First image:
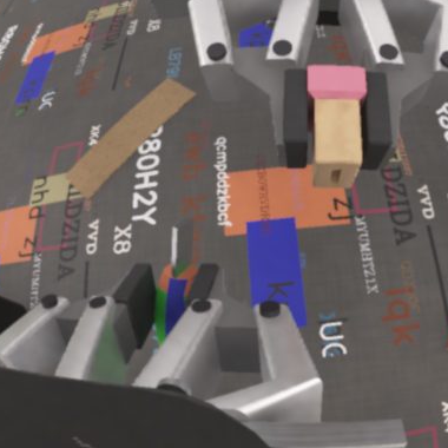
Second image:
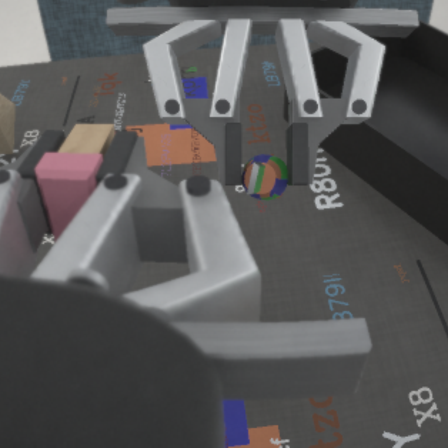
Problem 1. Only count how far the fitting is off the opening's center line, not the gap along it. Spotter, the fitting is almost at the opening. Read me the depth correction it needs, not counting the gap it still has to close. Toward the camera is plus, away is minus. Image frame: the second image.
+3 mm
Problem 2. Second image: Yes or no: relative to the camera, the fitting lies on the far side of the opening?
Yes
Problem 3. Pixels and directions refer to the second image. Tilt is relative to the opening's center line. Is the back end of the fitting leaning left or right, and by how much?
Right, 17°
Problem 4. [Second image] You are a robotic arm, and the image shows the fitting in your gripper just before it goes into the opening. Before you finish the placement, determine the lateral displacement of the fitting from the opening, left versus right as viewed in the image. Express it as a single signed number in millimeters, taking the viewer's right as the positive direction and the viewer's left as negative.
+40 mm
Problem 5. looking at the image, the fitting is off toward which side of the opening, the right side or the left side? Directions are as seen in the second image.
the right side
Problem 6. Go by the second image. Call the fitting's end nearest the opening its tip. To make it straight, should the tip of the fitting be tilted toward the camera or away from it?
The tip should be tilted 30° away from the camera.
